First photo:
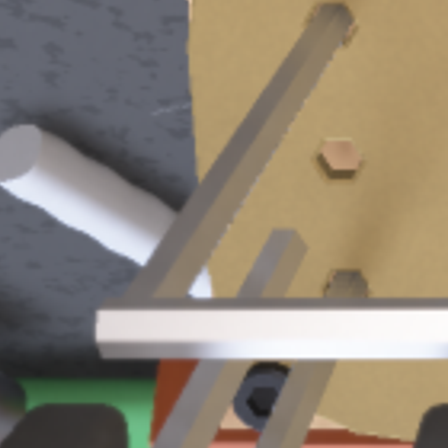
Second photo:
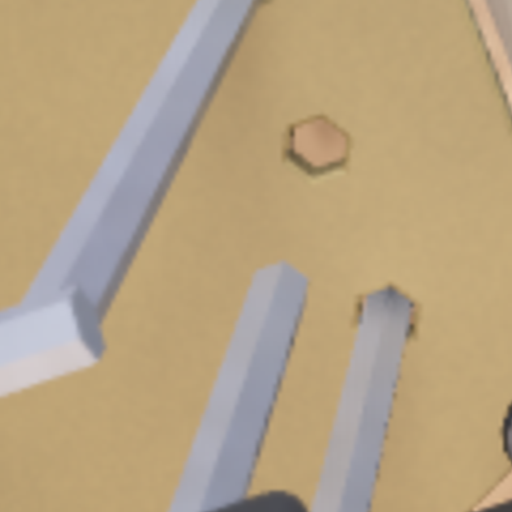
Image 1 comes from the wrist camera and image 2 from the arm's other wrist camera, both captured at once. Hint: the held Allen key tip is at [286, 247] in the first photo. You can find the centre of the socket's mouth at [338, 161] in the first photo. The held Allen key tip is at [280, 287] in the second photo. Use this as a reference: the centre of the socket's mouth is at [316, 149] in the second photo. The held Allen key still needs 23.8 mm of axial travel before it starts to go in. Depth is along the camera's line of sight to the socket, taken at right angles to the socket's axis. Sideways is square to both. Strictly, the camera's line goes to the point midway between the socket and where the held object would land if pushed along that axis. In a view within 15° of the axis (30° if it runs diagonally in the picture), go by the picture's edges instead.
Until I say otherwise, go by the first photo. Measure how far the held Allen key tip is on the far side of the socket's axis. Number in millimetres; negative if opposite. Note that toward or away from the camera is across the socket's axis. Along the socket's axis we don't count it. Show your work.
The first photo: leading end at [286, 247], socket at [338, 161]
The second photo: leading end at [280, 287], socket at [316, 149]
Let g be the gap along the axis, d the offset away from the first photo's camera, and s the offset to the right in the first photo
s ≈ -0.6 mm
In the first photo it looks 8.3 mm out along the axis: 0.39 g + 0.92 d = 8.3
In the second photo it looks 8.8 mm out along the axis: 0.33 g - 0.92 d + 0.19 s = 8.8
Solving: g = 23.9 mm, d = -1.1 mm
Answer: -1.1
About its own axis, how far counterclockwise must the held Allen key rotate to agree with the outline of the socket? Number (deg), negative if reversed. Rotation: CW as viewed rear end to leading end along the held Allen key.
0
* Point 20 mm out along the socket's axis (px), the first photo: [295, 242]
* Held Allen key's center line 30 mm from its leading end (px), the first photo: [201, 406]
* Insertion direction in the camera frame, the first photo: [0.00, -0.29, 0.96]
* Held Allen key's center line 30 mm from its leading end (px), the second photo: [207, 507]
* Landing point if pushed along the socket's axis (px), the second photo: [322, 165]
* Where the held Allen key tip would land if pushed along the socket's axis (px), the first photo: [338, 148]
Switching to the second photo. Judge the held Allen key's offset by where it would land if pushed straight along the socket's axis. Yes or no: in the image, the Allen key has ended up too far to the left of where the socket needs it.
No
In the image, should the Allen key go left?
Yes
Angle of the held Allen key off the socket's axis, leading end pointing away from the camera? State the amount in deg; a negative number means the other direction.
-1
